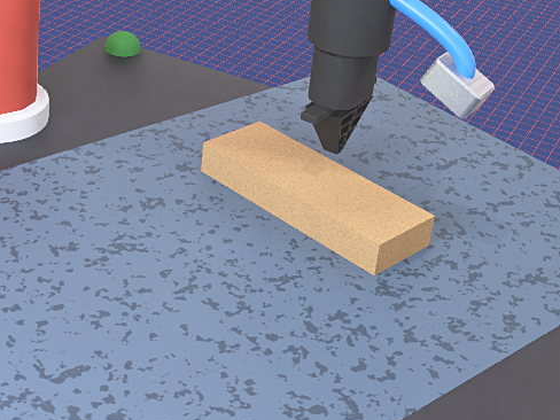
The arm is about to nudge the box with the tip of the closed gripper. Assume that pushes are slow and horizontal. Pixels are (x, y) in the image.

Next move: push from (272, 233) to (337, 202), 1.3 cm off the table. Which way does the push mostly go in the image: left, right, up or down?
right

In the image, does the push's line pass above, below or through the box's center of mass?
Below it

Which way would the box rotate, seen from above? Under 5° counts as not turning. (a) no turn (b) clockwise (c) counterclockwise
c
